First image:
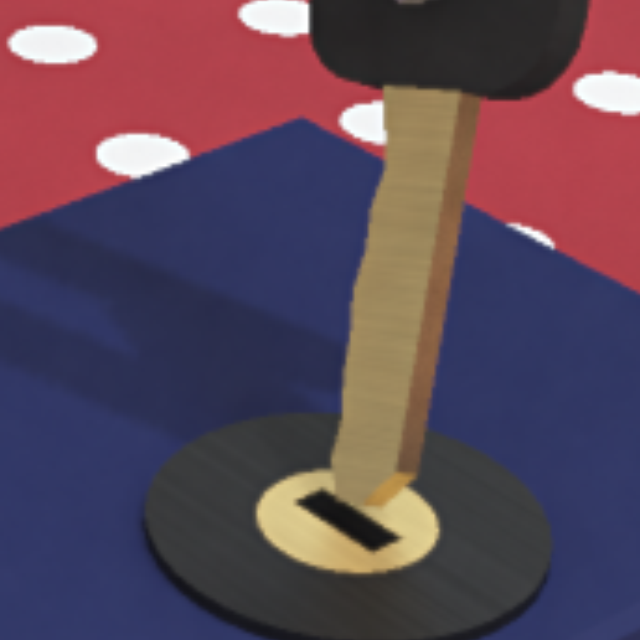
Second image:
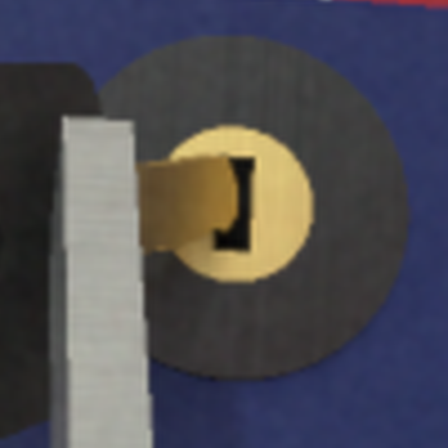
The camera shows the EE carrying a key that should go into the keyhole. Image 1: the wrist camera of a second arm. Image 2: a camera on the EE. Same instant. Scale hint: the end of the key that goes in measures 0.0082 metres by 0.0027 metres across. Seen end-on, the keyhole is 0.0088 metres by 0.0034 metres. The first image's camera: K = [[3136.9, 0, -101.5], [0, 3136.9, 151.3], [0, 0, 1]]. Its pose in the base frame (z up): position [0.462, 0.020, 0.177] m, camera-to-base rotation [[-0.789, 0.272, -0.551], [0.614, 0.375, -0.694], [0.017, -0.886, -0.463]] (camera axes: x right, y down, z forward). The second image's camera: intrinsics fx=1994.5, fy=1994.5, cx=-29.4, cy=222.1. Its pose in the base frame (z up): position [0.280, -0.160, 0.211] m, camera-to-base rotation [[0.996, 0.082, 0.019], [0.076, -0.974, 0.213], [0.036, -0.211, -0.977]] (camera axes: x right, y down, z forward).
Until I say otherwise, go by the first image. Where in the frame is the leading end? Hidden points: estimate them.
[359, 503]
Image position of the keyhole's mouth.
[347, 520]
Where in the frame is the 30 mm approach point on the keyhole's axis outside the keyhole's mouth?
[381, 184]
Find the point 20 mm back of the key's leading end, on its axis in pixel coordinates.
[402, 253]
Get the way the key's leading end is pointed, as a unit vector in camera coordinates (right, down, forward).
[-0.18, 0.98, -0.06]
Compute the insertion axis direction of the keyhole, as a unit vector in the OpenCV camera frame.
[-0.02, 0.89, 0.46]
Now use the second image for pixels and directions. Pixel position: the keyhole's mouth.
[233, 203]
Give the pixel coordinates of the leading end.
[222, 199]
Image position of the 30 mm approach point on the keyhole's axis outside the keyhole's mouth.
[299, 116]
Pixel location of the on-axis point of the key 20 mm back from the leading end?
[143, 216]
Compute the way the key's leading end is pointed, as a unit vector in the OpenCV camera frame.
[0.43, -0.08, 0.90]
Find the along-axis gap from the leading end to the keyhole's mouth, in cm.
0.1
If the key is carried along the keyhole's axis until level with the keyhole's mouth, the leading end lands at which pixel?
[220, 202]
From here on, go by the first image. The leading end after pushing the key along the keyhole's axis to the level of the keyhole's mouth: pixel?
[358, 515]
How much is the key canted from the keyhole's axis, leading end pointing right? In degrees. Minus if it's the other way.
-4
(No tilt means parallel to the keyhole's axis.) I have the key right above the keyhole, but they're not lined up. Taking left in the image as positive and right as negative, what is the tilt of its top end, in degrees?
-4°
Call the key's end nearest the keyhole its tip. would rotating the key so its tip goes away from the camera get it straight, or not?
yes
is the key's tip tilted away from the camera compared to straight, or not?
no
